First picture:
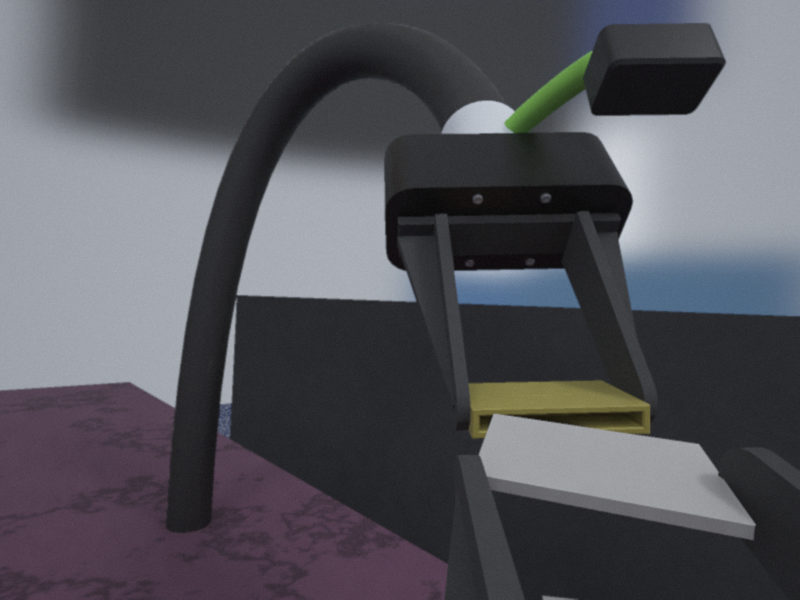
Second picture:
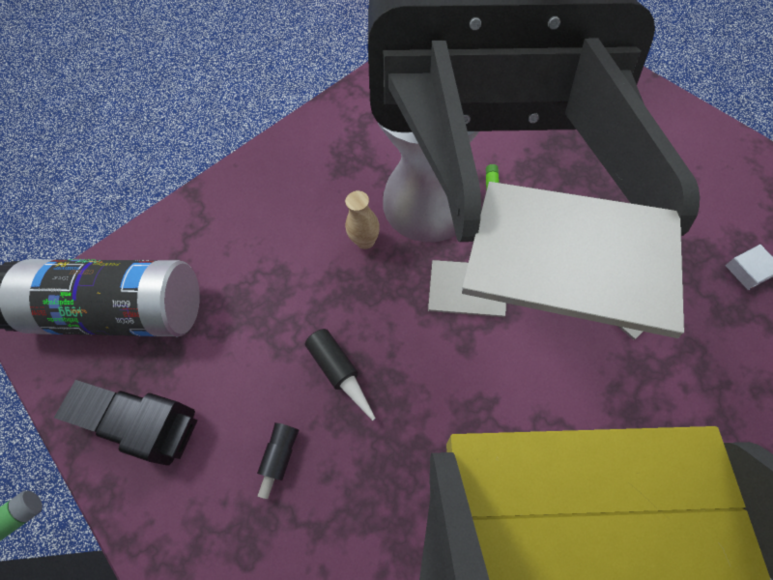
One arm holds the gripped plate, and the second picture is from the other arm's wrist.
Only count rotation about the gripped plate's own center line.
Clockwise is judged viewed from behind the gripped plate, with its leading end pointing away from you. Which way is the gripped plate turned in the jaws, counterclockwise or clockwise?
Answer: clockwise

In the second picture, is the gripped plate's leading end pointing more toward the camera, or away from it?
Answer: toward
